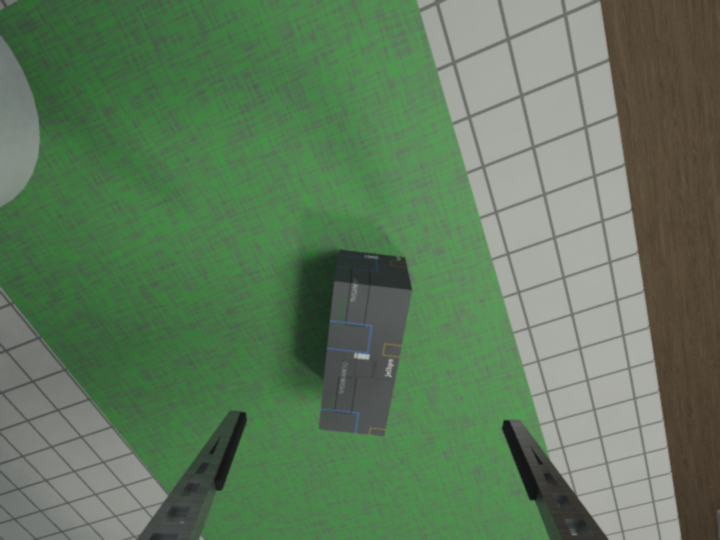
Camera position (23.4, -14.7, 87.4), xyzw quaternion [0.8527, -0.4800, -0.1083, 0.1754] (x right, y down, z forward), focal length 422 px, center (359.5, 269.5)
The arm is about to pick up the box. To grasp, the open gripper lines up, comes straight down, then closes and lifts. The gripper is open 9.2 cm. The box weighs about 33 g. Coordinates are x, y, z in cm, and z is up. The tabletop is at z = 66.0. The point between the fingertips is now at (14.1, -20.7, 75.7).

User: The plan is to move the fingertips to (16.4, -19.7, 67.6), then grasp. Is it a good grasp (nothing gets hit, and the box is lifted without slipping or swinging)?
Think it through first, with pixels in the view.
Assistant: Open fingertips: (288, 263) and (469, 268)
Their height above the table: 1.6 cm
Way in: clear.
The fingers overlap it by 2.4 cm from their tips.
They meet a corner or a slope.
That's too steep for friction to hold.
Answer: No.
